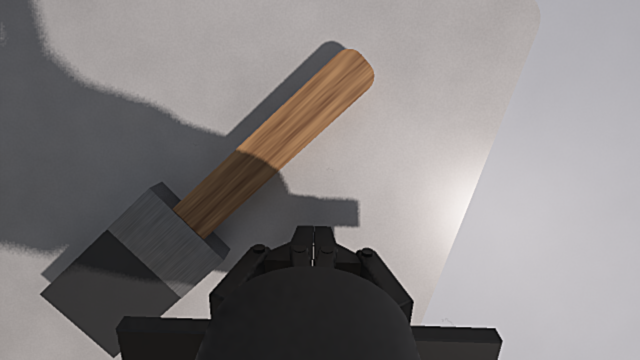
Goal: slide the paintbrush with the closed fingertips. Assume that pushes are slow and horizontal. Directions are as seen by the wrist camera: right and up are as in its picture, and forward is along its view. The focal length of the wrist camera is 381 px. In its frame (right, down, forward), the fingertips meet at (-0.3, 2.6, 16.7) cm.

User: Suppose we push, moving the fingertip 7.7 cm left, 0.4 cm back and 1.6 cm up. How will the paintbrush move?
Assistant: It slides, and turns counterclockwise by about 20° (seen from above).

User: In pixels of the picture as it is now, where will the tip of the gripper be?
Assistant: (135, 201)
